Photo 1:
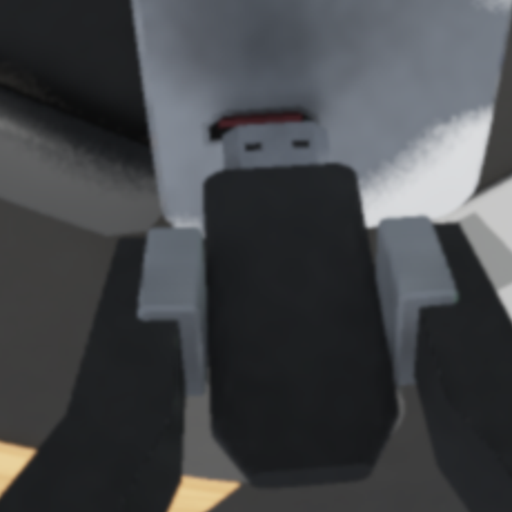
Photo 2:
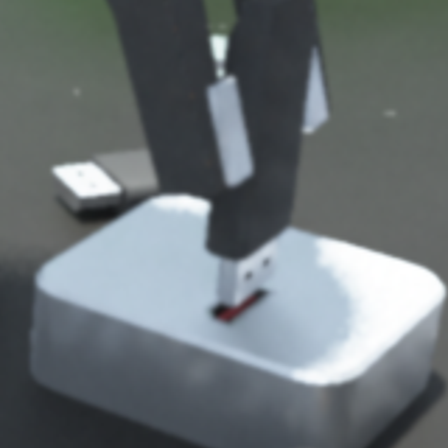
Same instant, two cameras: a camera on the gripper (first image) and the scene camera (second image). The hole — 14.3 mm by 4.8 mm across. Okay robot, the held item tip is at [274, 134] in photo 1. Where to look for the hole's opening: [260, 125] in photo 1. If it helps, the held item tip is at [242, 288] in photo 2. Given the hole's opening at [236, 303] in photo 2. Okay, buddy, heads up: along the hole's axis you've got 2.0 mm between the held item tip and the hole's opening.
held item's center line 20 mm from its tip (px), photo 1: [287, 253]
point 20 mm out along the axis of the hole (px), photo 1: [274, 242]
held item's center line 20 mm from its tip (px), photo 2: [255, 174]
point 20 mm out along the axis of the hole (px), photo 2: [251, 189]
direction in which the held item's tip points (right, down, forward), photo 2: [-0.06, 0.84, 0.55]
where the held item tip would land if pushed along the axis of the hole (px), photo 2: [240, 299]
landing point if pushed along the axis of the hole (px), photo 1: [273, 123]

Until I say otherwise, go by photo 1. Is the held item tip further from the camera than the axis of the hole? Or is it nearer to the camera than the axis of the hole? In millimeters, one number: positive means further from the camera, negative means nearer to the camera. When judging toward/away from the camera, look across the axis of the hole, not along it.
-0.1

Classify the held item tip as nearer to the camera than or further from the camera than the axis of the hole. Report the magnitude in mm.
nearer, 0.1 mm

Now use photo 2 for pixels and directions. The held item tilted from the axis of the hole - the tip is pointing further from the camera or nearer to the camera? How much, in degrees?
further, 1°

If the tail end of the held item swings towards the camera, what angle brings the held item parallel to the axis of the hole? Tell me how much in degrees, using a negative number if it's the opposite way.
-1
